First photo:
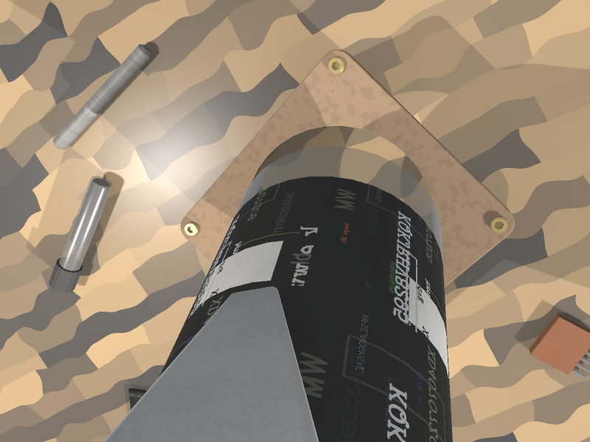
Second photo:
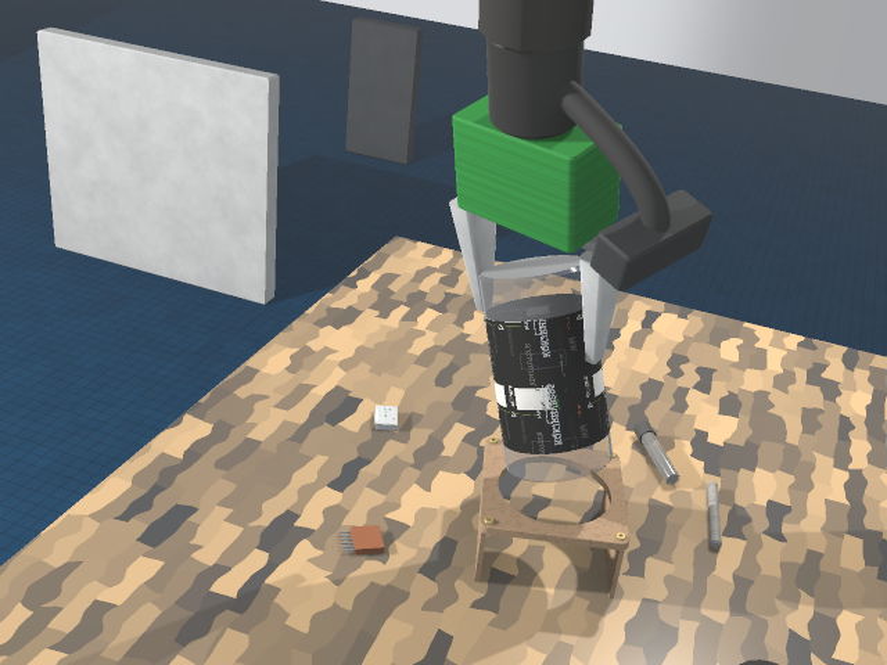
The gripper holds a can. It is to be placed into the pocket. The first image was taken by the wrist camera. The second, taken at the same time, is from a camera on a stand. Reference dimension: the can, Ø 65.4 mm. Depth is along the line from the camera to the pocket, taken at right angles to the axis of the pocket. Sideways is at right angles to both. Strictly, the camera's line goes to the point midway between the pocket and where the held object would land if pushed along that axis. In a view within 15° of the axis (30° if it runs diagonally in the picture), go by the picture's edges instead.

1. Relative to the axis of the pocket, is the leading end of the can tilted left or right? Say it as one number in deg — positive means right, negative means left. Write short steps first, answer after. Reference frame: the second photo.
Leading end at (559, 462)
50 mm back along its center line: (549, 385)
If it were straight, that would be at (572, 393)
The difference has a component of 24.2 px left
At about 1.69 px/mm, that's 24.2 / 1.69 = 14.3 mm
Its back end leans asin(14.3 / 50) = 17° that way, so its leading end points right
Answer: 17
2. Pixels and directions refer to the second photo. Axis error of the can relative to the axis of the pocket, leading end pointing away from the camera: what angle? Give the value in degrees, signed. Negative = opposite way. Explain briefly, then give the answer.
If it were straight, the can would be seen about 56° from end-on
It's seen about 69° from end-on
Its back end leans 69 - 56 = 13° away from the camera, so its leading end points toward the camera
Answer: -13
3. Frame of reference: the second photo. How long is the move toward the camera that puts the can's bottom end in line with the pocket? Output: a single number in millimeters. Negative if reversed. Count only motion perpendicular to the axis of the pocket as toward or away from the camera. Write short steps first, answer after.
The second photo: leading end at (559, 462), pocket at (554, 489)
The first photo: leading end at (337, 231), pocket at (336, 221)
Let g be the gap along the axis, d the offset away from the second photo's camera, and s the offset to the right in the second photo
s ≈ 0.2 mm
In the second photo it looks 16.2 mm out along the axis: 0.81 g + 0.58 d = 16.2
In the first photo it looks 2.5 mm out along the axis: 0.32 g + 0.88 d - 0.36 s = 2.5
Solving: g = 24.2 mm, d = -5.9 mm
Answer: -5.9
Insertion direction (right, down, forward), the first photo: [0.23, -0.27, 0.93]
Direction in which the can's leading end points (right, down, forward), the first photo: [0.19, -0.59, 0.78]
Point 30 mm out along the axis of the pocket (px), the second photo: (561, 449)
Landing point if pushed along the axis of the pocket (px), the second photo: (554, 494)
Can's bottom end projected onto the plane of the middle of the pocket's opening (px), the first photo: (347, 212)
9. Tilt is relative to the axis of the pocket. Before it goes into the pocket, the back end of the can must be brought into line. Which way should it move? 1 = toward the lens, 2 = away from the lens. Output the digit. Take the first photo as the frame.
1
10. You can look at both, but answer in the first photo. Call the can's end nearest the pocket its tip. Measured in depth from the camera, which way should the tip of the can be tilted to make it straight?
Away from the camera
